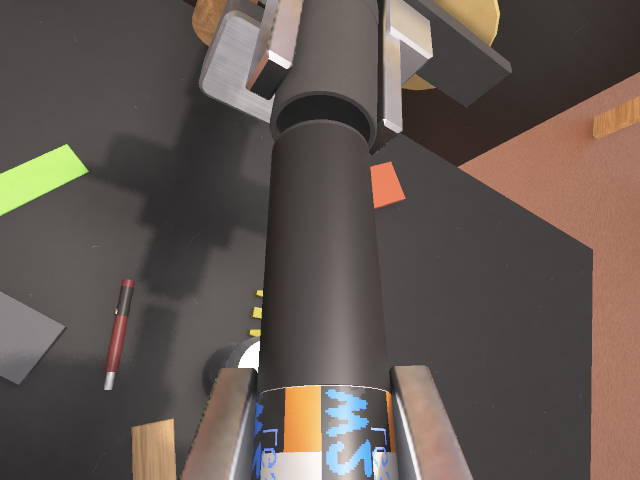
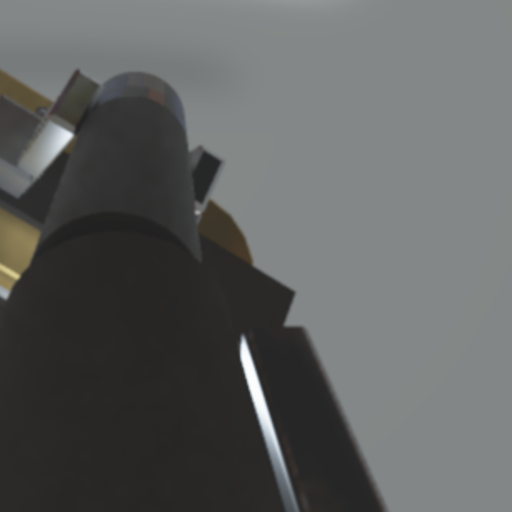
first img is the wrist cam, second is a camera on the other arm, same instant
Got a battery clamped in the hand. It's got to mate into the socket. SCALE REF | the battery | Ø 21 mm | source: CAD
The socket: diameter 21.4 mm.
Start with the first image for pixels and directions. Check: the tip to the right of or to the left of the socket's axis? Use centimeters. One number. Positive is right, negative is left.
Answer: 0.0
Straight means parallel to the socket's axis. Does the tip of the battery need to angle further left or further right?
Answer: Further right
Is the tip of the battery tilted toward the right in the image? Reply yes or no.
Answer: no
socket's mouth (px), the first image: (322, 133)
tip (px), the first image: (320, 154)
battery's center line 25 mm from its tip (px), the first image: (321, 256)
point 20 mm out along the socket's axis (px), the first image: (315, 205)
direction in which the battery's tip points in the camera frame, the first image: [-0.01, -0.87, 0.49]
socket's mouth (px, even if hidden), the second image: (115, 330)
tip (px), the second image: (114, 296)
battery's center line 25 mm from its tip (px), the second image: (125, 206)
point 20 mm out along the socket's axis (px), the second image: (113, 236)
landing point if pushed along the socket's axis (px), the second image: (114, 331)
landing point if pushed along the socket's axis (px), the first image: (322, 132)
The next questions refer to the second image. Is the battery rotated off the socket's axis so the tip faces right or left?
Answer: left
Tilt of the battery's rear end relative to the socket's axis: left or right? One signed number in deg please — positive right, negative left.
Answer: 4
